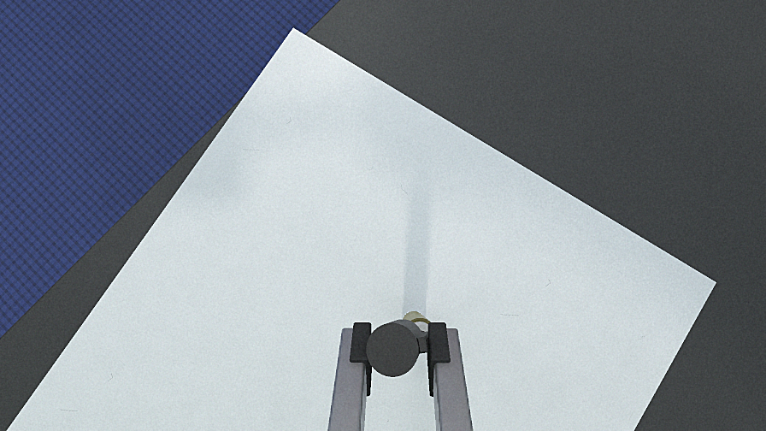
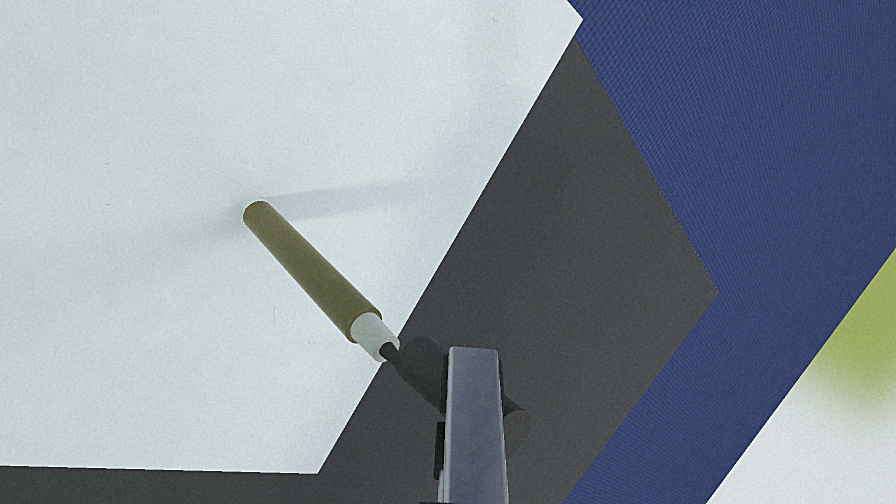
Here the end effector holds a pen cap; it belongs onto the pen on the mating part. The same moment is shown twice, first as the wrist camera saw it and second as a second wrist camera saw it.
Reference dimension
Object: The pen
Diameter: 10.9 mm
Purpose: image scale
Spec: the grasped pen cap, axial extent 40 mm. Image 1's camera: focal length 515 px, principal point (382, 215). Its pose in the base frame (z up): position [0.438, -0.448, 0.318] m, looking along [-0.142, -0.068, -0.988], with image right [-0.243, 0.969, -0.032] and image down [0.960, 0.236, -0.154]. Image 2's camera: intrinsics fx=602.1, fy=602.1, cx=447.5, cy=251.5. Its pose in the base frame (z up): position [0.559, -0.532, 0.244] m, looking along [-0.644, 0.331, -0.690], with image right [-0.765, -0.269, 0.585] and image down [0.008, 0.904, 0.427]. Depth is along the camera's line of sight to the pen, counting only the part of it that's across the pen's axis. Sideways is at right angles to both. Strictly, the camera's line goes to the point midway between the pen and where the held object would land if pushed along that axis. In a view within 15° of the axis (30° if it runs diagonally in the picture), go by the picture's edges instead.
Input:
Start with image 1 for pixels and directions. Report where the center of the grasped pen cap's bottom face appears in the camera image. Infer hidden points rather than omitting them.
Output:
(402, 340)

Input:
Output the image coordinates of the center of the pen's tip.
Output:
(422, 339)

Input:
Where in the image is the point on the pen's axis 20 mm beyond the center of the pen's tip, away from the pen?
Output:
(425, 344)

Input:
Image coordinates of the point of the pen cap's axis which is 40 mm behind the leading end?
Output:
(392, 349)

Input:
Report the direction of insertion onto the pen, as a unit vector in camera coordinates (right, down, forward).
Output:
[0.03, 0.15, 0.99]

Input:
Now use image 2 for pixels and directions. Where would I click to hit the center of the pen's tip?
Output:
(401, 365)

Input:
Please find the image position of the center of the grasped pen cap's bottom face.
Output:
(416, 357)

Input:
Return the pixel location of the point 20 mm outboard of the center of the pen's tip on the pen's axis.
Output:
(439, 404)

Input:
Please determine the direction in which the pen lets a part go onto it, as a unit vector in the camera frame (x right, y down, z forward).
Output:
[-0.59, -0.43, 0.69]

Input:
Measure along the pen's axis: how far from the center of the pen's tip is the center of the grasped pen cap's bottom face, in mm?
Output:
6.6 mm

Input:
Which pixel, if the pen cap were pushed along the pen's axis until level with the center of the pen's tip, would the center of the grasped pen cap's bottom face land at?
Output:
(404, 345)

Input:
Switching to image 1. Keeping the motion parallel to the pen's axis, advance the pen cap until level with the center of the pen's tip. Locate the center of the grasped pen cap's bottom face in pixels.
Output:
(402, 338)

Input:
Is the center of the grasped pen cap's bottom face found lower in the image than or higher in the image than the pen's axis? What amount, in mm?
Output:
Higher, 0.4 mm

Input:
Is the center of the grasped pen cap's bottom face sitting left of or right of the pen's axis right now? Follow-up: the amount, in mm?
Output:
Left, 7.4 mm

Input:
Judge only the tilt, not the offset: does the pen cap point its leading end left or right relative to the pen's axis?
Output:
Right

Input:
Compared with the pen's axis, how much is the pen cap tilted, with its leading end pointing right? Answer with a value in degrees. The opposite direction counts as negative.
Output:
4

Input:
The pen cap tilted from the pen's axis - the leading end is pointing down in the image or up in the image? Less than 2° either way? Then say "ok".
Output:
ok
